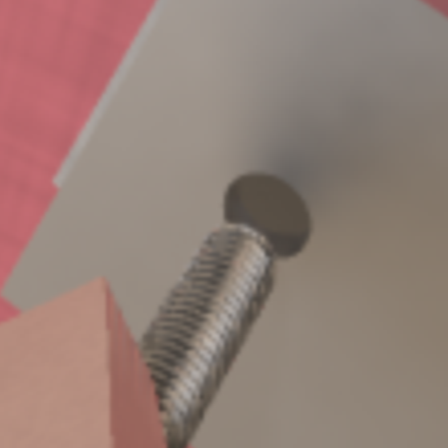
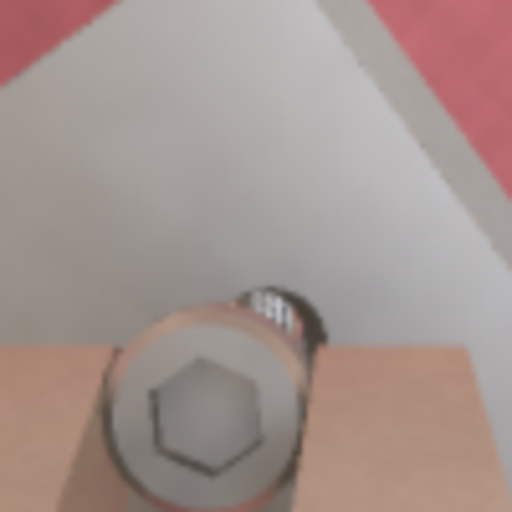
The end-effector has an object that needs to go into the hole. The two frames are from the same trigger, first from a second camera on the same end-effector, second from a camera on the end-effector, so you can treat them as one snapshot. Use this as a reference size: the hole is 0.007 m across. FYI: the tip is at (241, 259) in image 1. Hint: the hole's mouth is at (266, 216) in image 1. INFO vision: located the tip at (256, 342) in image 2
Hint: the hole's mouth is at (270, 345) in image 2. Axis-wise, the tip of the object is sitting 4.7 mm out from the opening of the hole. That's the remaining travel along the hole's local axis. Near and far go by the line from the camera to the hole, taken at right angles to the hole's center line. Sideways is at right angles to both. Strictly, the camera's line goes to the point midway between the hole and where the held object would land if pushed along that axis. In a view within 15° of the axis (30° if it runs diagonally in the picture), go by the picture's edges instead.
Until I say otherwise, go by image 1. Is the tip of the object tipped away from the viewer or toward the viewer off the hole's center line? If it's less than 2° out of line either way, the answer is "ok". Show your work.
Tip at (241, 259)
10 mm back along its center line: (191, 342)
If it were straight, that would be at (192, 344)
The difference has a component of 1.2 px toward the viewer
At about 11.98 px/mm, that's 1.2 / 11.98 = 0.1 mm
Its rear end leans asin(0.1 / 10) = 1° that way, so its tip points away from the viewer
Final answer: ok
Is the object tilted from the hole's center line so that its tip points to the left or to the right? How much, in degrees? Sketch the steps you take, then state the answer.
Tip at (241, 259)
10 mm back along its center line: (191, 342)
If it were straight, that would be at (192, 344)
The difference has a component of 1.9 px to the left
At about 15.58 px/mm, that's 1.9 / 15.58 = 0.1 mm
Its rear end leans asin(0.1 / 10) = 1° that way, so its tip points to the right
Final answer: 1° right
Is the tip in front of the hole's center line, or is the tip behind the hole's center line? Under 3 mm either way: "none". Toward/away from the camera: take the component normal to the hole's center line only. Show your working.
Tip at (241, 259), hole at (266, 216)
Gap along the axis ≈ 4.7 mm
Pushed straight in, it lands at (261, 223)
Its miss has a component of 9.0 px away from the viewer
Scale that way ≈ 11.04 px/mm
Offset = 9.0 / 11.04 = 0.8 mm
Final answer: none
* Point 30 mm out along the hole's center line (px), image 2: (217, 418)
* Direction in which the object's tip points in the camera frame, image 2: [-0.03, -0.04, 1.00]
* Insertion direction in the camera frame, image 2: [-0.01, -0.04, 1.00]
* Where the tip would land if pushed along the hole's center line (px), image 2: (263, 333)
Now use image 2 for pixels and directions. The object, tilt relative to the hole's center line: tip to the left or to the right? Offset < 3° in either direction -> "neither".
neither
